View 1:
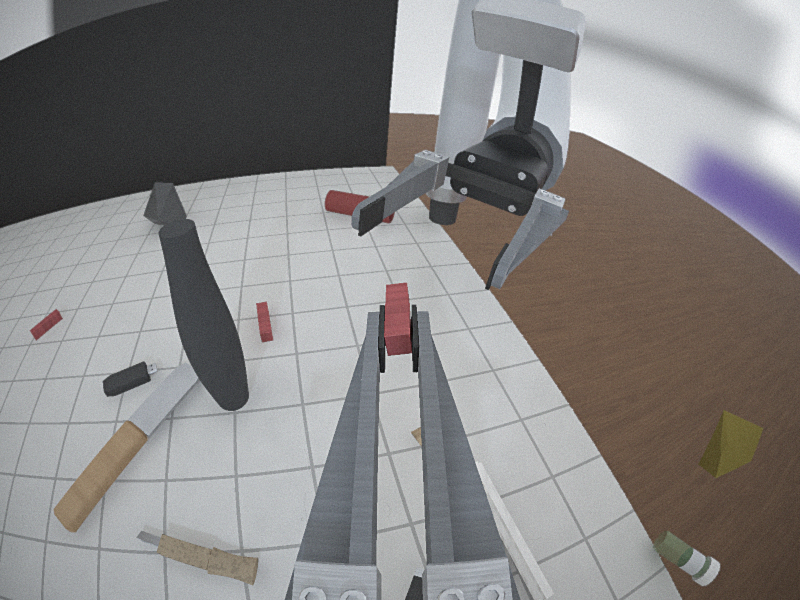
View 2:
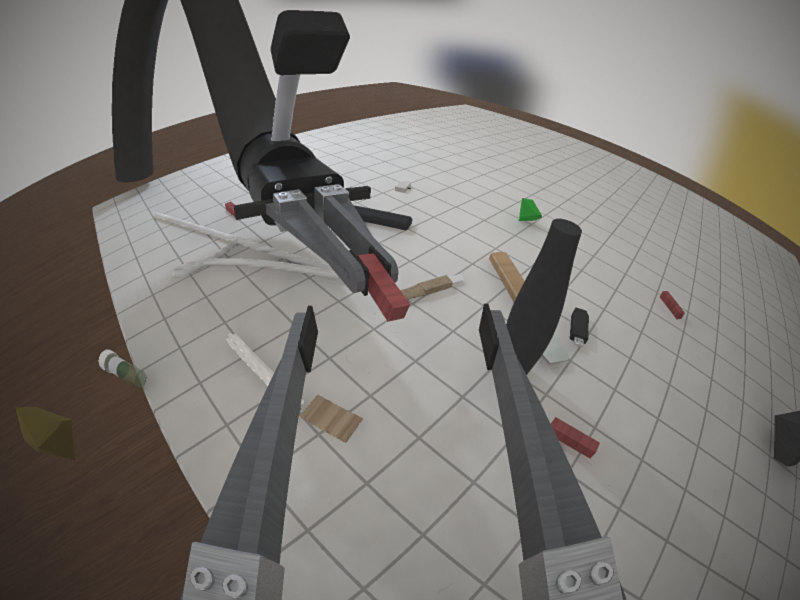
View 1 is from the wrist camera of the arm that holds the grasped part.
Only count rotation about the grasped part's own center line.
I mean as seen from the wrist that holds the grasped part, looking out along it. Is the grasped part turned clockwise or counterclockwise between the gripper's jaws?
counterclockwise

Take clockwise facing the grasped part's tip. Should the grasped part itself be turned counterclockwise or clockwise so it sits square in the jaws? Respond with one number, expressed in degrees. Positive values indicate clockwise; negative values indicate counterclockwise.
-7

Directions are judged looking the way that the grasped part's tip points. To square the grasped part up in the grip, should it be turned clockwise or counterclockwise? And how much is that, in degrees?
clockwise, 7°
